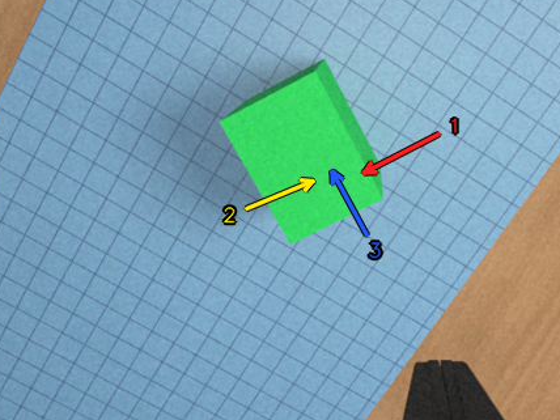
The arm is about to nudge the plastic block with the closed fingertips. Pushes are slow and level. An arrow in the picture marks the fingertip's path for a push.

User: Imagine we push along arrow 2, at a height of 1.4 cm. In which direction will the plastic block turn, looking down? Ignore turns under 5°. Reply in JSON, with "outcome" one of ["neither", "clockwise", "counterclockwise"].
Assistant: {"outcome": "counterclockwise"}
